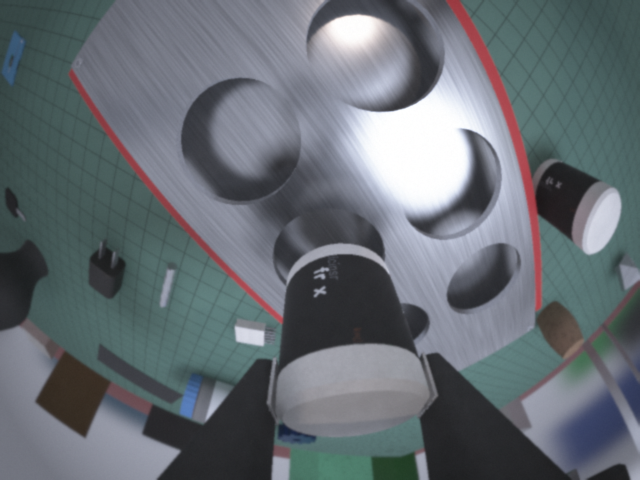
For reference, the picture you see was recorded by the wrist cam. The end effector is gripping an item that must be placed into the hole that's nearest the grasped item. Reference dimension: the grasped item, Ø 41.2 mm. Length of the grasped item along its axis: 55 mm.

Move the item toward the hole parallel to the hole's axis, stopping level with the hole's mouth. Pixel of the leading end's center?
(337,274)
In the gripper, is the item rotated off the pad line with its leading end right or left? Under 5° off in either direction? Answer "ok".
ok
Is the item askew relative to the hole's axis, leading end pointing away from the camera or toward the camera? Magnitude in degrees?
toward, 1.7°
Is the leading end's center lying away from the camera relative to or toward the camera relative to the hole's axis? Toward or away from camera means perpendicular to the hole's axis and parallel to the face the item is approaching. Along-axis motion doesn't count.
away
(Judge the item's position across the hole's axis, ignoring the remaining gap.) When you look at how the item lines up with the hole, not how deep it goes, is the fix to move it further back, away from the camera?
No
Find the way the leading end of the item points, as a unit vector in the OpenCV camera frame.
[-0.03, -0.53, 0.85]
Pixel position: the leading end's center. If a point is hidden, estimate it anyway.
(338,284)
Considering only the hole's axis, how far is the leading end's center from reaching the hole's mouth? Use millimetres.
6.5 mm
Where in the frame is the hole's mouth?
(329,261)
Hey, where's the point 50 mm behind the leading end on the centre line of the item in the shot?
(352,402)
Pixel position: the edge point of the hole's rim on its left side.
(273,264)
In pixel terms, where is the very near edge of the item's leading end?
(336,245)
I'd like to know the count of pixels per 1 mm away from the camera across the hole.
2.0
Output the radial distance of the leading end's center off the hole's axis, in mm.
7.7 mm
